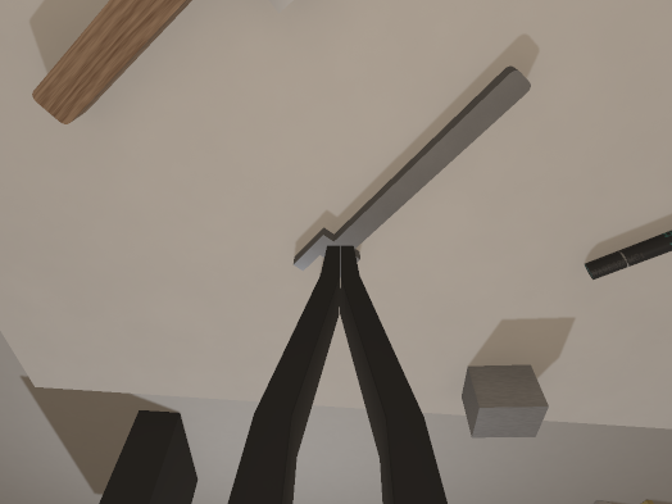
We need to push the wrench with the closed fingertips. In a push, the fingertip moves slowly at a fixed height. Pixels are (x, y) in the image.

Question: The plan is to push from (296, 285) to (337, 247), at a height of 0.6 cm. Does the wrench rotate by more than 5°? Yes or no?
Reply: No
